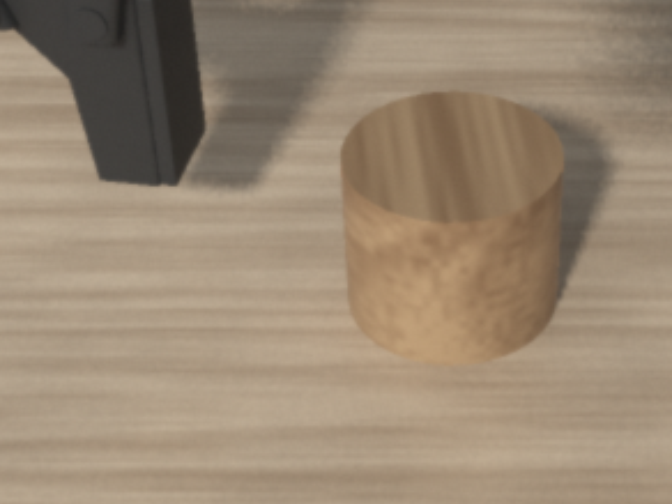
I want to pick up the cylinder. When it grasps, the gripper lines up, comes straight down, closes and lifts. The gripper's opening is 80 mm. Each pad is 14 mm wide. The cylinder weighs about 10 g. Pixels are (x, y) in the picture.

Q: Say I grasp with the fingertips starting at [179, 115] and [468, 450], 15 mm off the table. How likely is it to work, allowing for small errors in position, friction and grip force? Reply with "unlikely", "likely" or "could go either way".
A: unlikely
